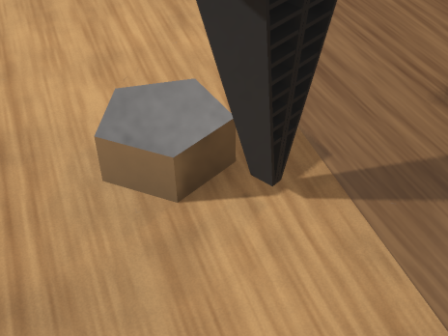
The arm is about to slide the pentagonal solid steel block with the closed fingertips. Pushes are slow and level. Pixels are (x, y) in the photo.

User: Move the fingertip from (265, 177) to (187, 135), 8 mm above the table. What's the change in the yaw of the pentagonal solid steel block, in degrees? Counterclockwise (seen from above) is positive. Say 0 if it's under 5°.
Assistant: 17
